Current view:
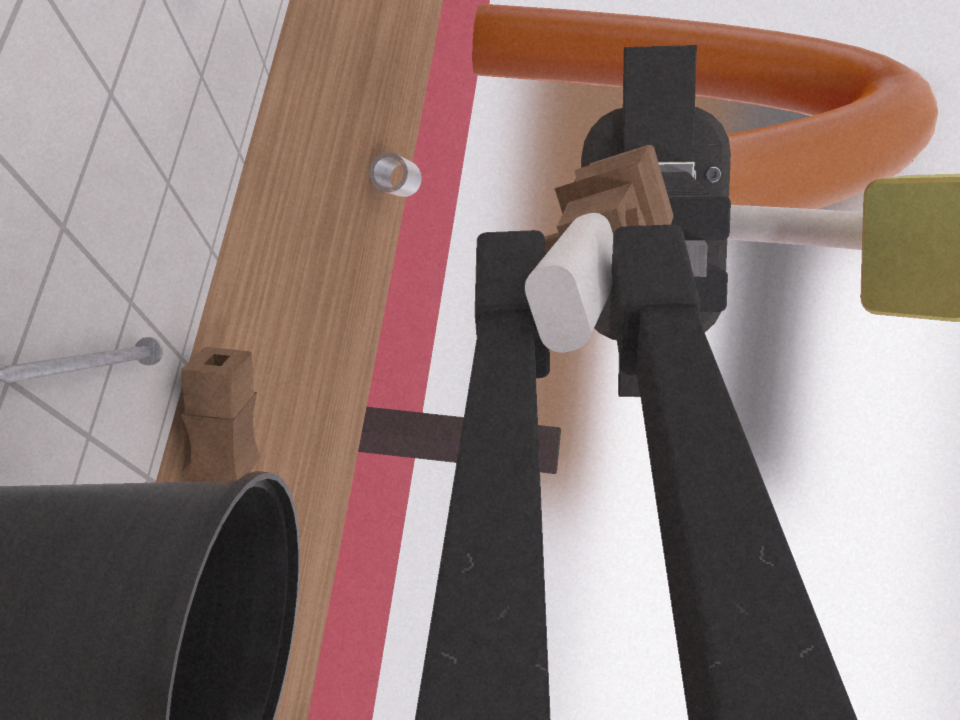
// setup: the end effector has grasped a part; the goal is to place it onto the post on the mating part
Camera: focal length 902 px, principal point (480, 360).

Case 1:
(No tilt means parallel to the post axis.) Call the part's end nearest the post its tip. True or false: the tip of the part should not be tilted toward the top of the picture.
True
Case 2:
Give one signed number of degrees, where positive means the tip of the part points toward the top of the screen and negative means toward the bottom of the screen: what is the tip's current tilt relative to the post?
9
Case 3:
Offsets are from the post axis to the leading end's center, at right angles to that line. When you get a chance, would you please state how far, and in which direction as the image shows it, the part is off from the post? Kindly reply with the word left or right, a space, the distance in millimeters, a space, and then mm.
left 13.3 mm
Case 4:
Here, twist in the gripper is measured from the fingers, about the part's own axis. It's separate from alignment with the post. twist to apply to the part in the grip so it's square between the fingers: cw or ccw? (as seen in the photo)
cw
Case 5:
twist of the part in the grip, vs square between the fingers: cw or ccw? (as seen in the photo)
ccw
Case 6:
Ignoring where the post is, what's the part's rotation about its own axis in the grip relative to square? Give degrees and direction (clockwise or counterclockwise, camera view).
17° counterclockwise
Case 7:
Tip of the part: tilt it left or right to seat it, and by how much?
Left by 3°
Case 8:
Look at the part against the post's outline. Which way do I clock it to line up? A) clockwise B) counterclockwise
A
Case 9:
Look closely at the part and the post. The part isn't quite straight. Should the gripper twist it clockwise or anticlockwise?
clockwise
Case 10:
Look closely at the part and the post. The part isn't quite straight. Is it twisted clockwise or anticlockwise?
anticlockwise
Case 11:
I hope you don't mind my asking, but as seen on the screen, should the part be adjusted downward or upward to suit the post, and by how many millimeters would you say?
Downward, 13.7 mm
